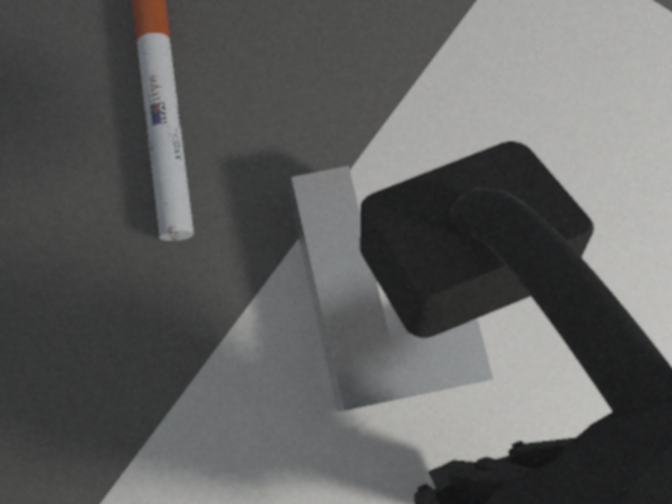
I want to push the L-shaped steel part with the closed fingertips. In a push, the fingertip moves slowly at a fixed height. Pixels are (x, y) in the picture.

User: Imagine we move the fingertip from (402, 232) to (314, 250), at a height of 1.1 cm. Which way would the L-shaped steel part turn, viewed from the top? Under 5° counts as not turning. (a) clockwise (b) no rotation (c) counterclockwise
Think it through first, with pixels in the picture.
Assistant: In the picture, it goes mostly left.
The center of mass is at (367, 309).
The push's line passes above the center of mass.
Pushing left, above the center of mass, turns it counterclockwise.
Answer: c
